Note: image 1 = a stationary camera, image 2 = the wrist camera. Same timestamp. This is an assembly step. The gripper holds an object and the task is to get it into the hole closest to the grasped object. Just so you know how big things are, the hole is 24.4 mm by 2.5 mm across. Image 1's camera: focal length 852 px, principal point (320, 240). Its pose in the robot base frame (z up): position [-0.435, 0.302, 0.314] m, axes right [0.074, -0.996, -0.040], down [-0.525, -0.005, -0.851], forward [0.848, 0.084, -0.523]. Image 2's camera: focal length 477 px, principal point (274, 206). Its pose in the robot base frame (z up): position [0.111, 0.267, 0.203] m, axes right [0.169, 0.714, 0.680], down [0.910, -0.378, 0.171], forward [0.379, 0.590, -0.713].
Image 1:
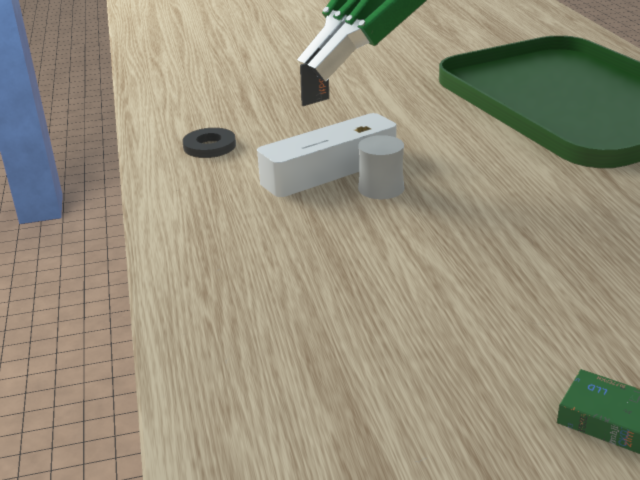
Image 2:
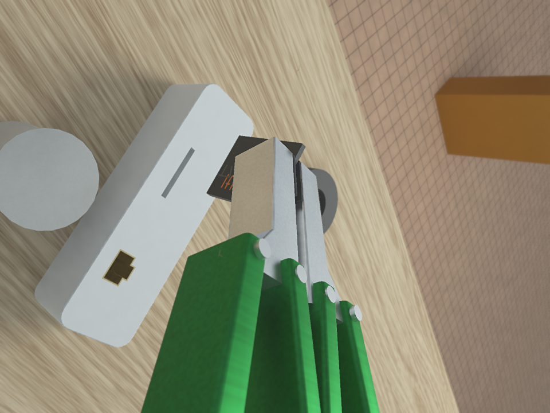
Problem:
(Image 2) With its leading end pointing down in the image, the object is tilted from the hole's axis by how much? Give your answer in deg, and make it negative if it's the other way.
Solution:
-1
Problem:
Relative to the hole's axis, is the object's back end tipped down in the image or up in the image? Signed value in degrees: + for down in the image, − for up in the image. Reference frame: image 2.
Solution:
+1
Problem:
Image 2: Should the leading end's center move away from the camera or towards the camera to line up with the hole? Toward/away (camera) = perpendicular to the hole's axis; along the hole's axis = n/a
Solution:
Away
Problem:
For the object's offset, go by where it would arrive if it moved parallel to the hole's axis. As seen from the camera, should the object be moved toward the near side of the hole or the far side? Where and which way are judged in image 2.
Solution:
far
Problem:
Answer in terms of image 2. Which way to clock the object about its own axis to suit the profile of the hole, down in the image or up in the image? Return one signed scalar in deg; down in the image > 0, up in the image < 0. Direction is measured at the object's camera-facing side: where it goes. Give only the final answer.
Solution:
-2
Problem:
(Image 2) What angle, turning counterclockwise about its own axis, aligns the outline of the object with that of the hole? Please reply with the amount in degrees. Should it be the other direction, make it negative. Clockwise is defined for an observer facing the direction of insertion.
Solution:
-2
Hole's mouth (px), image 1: (315, 144)
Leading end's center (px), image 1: (315, 102)
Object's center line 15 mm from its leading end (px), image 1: (315, 83)
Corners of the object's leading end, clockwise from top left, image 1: (301, 105), (327, 98), (329, 99), (303, 106)
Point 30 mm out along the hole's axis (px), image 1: (313, 108)
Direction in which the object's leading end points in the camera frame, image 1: [0.02, 0.85, 0.52]
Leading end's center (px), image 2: (224, 165)
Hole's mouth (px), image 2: (178, 172)
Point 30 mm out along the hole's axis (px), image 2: (221, 182)
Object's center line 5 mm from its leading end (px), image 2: (233, 167)
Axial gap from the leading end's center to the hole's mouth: 38.4 mm
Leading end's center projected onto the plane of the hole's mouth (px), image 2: (167, 155)
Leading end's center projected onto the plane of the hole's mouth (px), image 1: (317, 149)
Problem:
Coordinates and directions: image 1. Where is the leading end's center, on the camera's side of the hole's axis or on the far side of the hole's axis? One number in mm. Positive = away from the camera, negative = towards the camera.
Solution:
-8.8
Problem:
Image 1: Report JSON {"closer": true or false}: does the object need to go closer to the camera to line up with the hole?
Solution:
{"closer": false}
